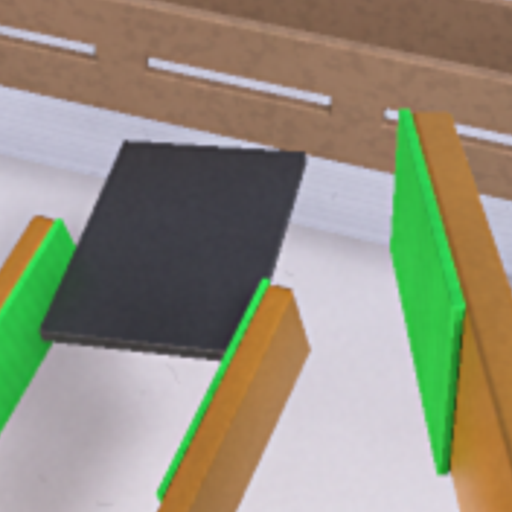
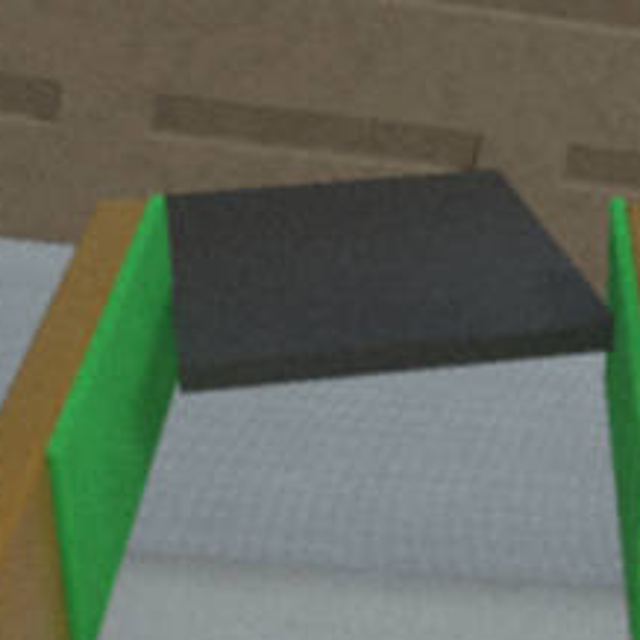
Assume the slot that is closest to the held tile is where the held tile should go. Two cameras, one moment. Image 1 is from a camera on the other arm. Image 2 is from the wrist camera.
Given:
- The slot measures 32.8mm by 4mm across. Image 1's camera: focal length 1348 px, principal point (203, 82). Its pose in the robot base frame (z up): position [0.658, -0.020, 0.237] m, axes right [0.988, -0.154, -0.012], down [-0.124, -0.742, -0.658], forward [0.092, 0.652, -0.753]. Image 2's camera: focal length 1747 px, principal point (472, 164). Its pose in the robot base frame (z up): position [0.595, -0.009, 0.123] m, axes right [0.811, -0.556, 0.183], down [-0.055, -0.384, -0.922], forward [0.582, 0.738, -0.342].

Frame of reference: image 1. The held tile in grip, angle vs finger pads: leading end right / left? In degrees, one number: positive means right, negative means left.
-12.1
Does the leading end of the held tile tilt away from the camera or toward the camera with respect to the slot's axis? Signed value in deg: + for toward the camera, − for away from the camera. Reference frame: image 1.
-6.8
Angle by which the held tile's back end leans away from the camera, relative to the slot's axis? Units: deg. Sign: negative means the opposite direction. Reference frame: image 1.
-6.8
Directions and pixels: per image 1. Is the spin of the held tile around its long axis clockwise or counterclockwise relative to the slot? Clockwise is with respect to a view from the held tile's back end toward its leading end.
Counterclockwise
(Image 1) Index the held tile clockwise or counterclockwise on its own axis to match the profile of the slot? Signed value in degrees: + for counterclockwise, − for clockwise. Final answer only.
-11.0
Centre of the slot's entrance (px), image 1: (235, 85)
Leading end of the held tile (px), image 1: (214, 150)
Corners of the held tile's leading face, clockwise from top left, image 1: (124, 139), (305, 150), (307, 161), (127, 149)
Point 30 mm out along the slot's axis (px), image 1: (184, 223)
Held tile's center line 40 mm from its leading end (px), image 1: (142, 340)
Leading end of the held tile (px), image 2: (333, 193)
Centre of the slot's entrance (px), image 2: (318, 135)
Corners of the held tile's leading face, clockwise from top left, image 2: (161, 194), (497, 167), (498, 192), (163, 219)
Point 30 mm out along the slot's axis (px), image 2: (343, 262)
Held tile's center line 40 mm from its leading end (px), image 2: (400, 350)
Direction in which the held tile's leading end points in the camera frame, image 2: [-0.20, -0.26, 0.94]
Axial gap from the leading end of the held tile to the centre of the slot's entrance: 0.0145 m
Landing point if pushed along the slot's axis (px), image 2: (321, 137)
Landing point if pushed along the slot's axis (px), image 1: (237, 86)
